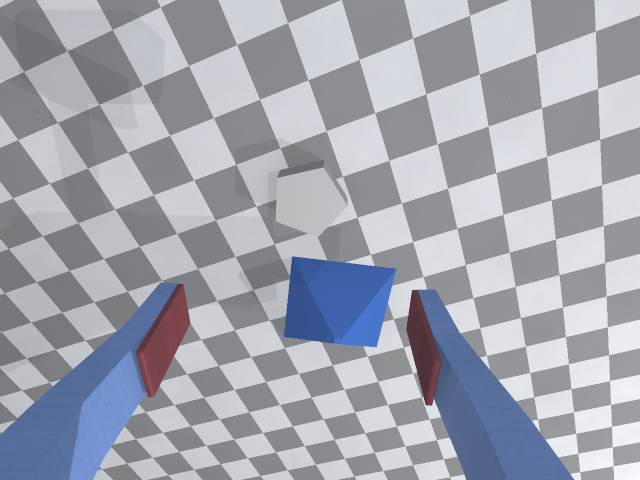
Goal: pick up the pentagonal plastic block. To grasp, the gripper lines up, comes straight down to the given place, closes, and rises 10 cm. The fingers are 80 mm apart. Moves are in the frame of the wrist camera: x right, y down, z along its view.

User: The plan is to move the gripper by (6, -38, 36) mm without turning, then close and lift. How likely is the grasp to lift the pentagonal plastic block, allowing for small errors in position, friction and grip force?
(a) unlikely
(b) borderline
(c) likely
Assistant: a

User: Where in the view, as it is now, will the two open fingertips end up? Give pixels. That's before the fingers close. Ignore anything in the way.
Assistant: (227, 206) and (403, 210)
